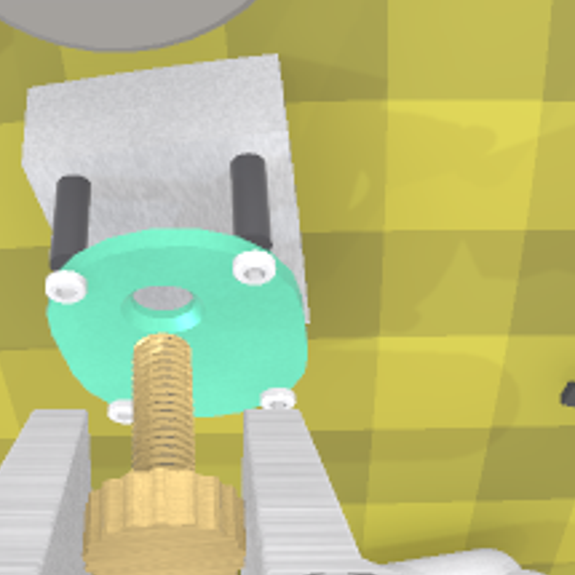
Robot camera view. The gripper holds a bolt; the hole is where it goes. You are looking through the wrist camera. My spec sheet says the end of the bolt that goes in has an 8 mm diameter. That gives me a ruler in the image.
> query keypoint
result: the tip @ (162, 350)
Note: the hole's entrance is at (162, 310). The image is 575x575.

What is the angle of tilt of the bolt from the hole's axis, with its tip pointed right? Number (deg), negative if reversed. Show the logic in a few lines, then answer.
Tip at (162, 350)
30 mm back along its center line: (164, 554)
If it were straight, that would be at (158, 566)
The difference has a component of 5.9 px right
At about 8.51 px/mm, that's 5.9 / 8.51 = 0.7 mm
Its rear end leans asin(0.7 / 30) = 1° that way, so its tip points left
Answer: -1
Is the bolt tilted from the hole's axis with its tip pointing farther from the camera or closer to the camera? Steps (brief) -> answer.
If it were straight, the bolt would be seen about 58° from end-on
It's seen about 51° from end-on
Its rear end leans 58 - 51 = 7° closer to the camera, so its tip points farther from the camera
Answer: Farther
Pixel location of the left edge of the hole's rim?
(131, 309)
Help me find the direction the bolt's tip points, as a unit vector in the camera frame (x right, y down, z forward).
[0.02, -0.84, 0.54]
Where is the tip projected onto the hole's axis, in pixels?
(162, 350)
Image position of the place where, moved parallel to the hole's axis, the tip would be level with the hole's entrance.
(162, 309)
